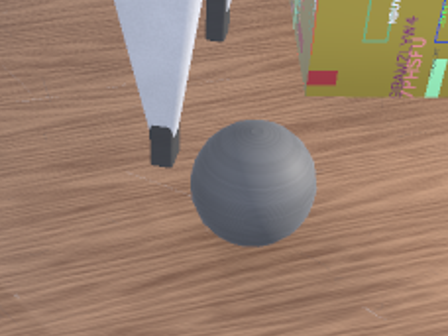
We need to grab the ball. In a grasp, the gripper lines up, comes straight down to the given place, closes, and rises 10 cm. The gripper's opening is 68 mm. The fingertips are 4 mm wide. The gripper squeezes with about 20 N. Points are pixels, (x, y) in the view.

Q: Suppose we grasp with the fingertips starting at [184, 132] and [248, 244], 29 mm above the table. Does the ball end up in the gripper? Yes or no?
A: No
